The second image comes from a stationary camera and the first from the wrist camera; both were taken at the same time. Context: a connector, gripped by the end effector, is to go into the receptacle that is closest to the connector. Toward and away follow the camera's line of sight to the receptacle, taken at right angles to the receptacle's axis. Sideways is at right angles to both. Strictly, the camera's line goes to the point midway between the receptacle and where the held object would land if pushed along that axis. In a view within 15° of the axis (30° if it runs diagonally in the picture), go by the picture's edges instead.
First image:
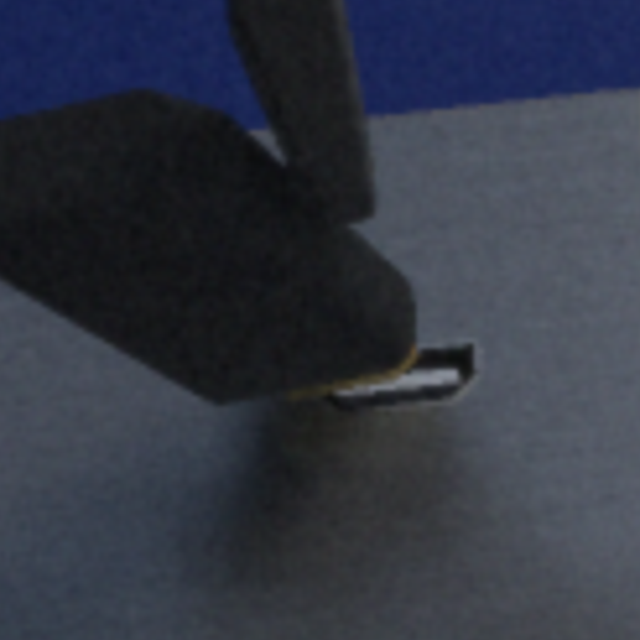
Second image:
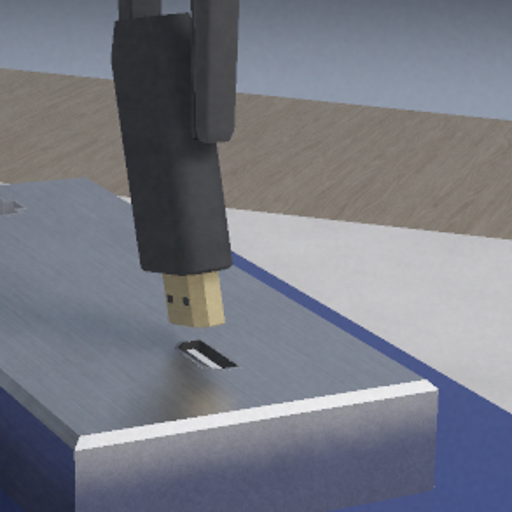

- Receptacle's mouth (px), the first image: [395, 378]
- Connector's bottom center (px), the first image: [344, 367]
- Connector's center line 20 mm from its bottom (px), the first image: [249, 298]
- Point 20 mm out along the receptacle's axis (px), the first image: [360, 292]
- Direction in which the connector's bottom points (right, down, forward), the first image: [0.22, 0.32, 0.92]
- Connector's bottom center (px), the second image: [194, 323]
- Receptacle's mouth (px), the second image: [204, 355]
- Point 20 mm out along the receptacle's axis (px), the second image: [205, 236]
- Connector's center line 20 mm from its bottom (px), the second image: [177, 201]
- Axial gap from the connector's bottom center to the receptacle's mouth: 4.2 mm
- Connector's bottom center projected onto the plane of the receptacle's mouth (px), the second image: [194, 347]
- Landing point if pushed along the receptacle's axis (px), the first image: [351, 384]
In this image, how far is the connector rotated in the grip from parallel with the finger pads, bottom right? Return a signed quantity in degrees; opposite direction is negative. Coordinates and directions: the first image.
13
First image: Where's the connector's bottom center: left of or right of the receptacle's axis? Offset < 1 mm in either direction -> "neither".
Left
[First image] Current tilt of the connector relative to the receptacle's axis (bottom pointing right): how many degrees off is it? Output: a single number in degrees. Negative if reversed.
13
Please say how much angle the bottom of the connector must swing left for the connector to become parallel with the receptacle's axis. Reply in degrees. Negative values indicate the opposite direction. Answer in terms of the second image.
8
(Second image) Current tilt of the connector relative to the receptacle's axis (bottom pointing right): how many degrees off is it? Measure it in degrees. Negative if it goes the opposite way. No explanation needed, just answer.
8
